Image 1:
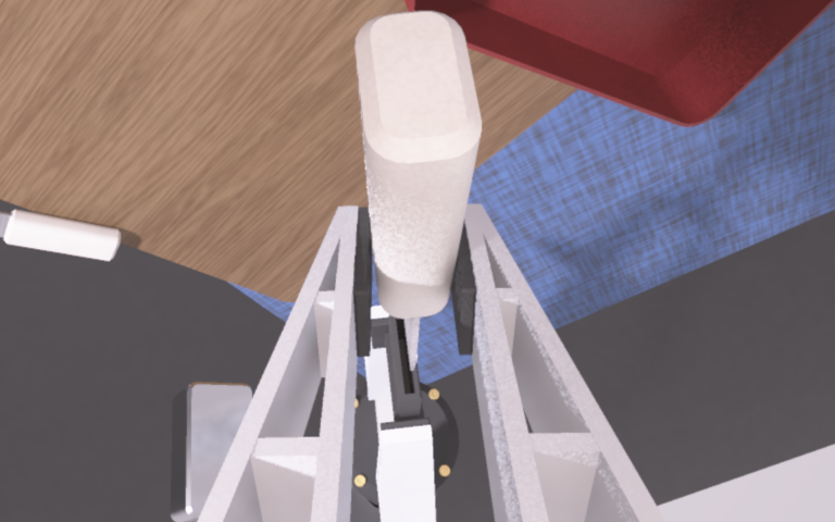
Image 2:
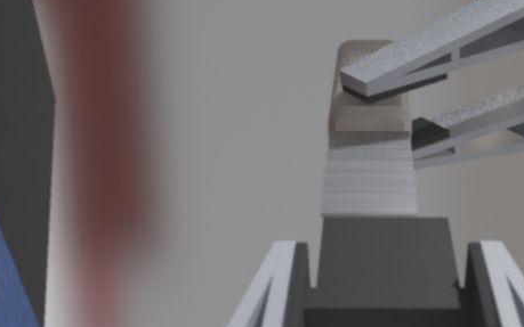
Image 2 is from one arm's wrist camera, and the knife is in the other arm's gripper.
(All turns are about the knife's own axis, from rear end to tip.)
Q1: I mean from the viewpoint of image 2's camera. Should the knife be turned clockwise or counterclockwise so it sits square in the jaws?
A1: Counterclockwise
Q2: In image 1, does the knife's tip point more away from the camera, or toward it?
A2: Away
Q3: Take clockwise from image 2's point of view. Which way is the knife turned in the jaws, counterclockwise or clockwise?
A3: Clockwise
